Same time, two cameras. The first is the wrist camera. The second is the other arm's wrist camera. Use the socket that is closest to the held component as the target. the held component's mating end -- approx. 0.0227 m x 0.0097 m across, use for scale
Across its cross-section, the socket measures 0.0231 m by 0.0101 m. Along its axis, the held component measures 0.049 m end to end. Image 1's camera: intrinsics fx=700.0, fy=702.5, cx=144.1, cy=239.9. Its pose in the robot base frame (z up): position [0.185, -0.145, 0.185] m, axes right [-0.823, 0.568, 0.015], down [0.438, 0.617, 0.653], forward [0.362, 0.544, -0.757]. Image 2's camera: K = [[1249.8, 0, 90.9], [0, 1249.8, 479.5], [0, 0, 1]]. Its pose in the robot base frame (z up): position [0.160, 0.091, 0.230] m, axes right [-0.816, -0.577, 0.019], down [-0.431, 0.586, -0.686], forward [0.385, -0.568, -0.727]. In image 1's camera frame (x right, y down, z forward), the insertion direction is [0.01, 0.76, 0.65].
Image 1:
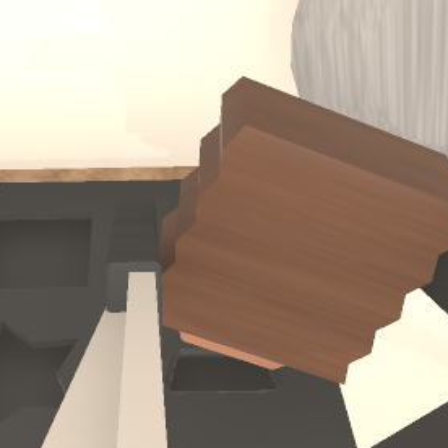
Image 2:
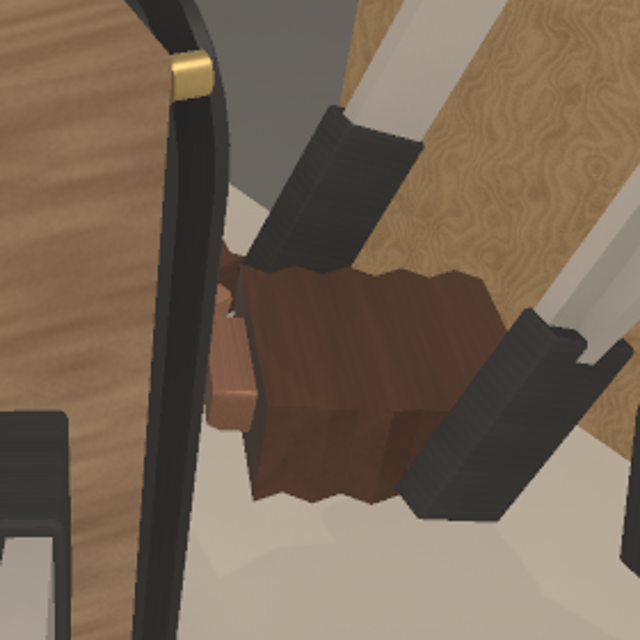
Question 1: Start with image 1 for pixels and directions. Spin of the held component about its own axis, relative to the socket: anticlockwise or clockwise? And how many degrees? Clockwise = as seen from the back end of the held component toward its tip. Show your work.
Across its tip, its midline runs from x=182, y=324 to x=272, y=354
Matched to the socket, that would run from x=182, y=328 to x=272, y=350
So it's rolled about 6° clockwise
=> 6° clockwise

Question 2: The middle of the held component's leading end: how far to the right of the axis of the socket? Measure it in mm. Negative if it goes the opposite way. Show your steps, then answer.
Tip at x=228, y=339, socket at x=221, y=369
Gap along the axis ≈ 12.9 mm
Pushed straight in, it lands at x=224, y=380
Its miss has a component of 3.2 px to the right
Scale that way ≈ 4.7 px/mm
Offset = 3.2 / 4.7 = 0.7 mm
=> 0.7

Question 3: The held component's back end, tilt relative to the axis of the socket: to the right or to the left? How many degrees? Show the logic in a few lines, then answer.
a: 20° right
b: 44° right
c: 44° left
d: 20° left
Tip at x=228, y=339
30 mm back along its center line: x=298, y=229
If it were straight, that would be at x=239, y=224
The difference has a component of 60.1 px to the right
At about 5.82 px/mm, that's 60.1 / 5.82 = 10.3 mm
Its back end leans asin(10.3 / 30) = 20° that way, so its tip points to the left
=> a

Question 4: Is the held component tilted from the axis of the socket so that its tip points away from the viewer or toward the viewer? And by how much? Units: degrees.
5° toward

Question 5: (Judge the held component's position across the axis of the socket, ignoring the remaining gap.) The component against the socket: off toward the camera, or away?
toward the camera

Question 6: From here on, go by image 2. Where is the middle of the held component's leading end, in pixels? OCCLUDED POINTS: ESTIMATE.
x=205, y=375

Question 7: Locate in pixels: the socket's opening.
x=131, y=405

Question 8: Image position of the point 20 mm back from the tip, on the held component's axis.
x=325, y=379

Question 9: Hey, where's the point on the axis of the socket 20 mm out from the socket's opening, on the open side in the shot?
x=241, y=378

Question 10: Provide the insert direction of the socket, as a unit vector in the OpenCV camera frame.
[-0.93, 0.25, -0.26]

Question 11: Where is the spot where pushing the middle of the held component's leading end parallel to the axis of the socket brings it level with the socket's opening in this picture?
x=133, y=393
